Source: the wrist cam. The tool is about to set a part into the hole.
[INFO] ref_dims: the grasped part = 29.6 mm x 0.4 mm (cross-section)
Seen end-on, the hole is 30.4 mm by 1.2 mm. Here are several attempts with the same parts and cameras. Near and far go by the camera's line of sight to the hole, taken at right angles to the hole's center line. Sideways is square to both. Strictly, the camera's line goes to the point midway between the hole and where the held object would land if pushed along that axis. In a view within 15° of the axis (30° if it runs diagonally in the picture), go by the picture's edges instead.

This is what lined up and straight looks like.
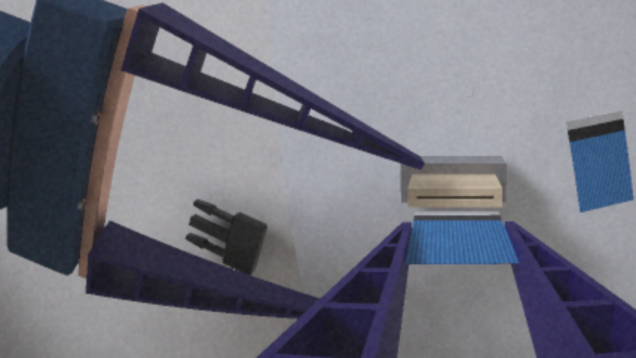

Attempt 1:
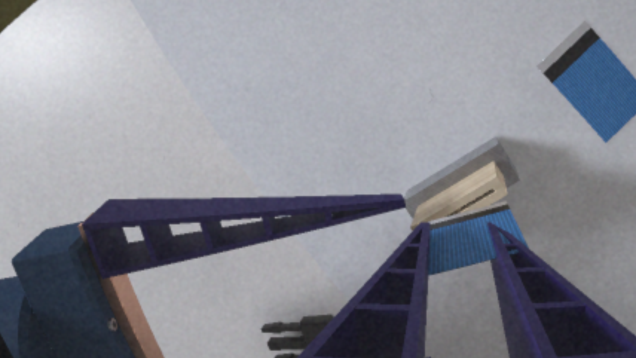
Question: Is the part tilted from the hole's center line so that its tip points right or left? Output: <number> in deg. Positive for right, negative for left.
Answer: -3.7

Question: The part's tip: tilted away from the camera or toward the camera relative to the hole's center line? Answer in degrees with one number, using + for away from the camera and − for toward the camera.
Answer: 2.6

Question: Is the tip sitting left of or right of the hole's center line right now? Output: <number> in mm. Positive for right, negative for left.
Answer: 2.7

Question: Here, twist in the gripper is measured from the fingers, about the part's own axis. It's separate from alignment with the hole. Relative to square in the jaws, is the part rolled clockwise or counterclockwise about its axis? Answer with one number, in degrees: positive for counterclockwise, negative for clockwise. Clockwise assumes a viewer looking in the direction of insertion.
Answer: 15.4
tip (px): (465, 212)

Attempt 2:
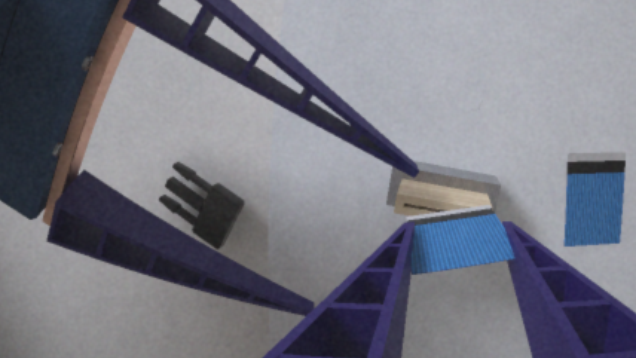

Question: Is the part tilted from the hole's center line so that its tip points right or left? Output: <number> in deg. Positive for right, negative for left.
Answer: -5.5

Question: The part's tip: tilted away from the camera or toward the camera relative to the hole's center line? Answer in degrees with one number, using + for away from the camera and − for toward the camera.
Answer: -1.6

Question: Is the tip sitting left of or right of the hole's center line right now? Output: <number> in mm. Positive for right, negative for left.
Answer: 1.8

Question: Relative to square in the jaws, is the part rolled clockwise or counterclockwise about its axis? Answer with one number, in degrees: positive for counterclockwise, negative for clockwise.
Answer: 6.8
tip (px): (448, 211)

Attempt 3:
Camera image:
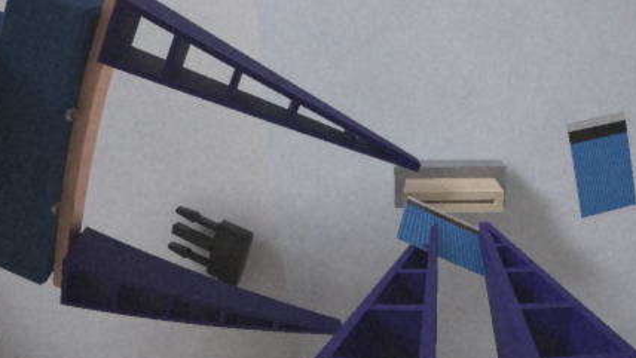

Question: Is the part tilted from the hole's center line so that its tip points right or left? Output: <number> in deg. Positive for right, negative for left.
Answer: 1.5

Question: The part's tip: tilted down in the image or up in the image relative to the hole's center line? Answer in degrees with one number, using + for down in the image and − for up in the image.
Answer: 0.3

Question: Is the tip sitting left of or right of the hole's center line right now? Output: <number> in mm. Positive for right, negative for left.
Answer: -2.9

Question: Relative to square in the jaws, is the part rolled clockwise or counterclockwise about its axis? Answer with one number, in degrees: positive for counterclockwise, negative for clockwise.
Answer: -25.4
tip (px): (446, 213)

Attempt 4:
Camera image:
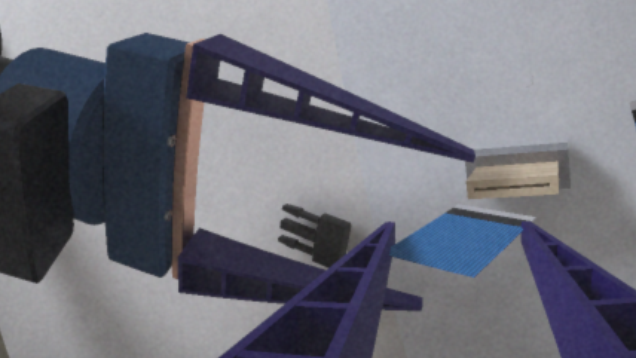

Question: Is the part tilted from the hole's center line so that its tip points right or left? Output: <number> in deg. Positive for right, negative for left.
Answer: 14.8

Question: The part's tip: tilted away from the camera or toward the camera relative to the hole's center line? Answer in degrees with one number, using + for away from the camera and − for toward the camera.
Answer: -7.6

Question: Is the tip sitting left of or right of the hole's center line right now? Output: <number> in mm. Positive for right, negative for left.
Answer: -2.3

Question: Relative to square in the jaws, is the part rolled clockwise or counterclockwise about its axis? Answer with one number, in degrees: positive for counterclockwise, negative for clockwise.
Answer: 1.2
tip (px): (496, 211)

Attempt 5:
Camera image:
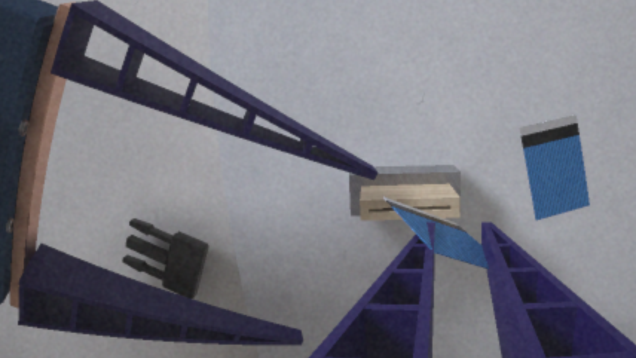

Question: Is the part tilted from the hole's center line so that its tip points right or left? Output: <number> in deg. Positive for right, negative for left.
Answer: -12.0

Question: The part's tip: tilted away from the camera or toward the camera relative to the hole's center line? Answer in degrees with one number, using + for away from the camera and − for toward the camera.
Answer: -9.3

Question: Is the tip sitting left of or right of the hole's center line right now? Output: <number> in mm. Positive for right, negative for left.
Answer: 3.2

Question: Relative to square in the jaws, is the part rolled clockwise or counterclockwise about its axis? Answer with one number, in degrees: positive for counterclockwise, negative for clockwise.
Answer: -26.6
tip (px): (420, 210)

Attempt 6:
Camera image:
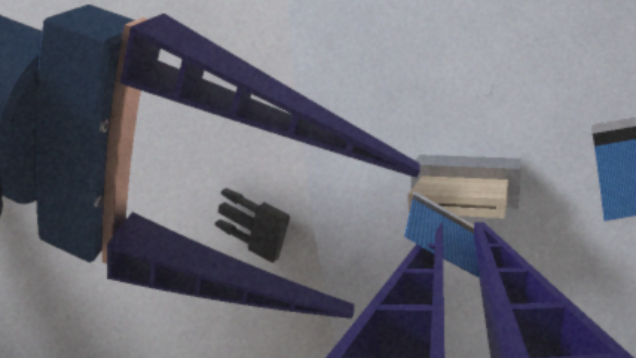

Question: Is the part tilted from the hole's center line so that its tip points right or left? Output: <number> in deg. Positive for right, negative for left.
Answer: -8.0

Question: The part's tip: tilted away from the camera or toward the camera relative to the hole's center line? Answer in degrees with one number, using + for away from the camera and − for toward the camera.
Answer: 7.3

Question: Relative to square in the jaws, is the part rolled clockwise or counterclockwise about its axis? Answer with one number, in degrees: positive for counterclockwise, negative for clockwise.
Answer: -30.9
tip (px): (450, 212)
